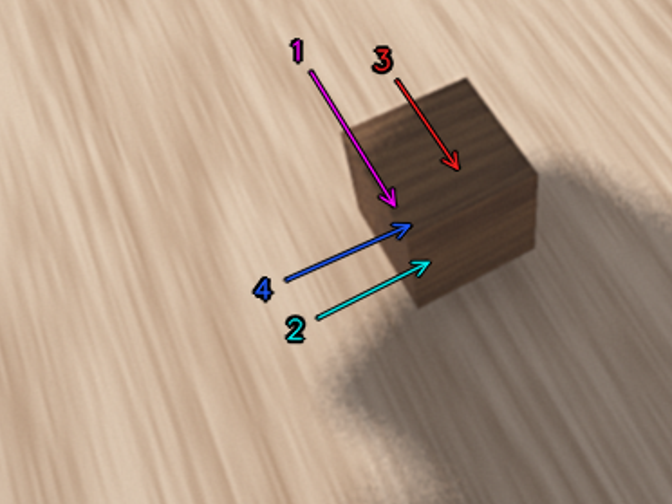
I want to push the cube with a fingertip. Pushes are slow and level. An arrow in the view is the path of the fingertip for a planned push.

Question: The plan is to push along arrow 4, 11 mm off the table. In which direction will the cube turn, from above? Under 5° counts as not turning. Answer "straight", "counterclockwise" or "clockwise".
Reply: straight
